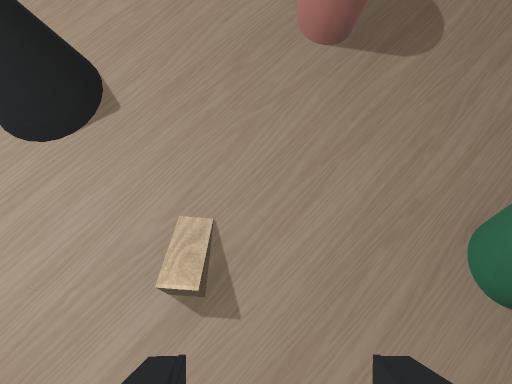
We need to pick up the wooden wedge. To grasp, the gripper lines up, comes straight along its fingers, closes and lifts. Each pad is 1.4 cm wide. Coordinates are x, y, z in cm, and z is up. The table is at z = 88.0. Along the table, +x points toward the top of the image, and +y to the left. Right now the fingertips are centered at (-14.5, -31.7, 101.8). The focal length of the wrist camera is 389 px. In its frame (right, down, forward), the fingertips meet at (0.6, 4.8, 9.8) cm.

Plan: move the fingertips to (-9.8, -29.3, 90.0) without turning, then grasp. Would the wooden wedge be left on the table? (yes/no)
yes
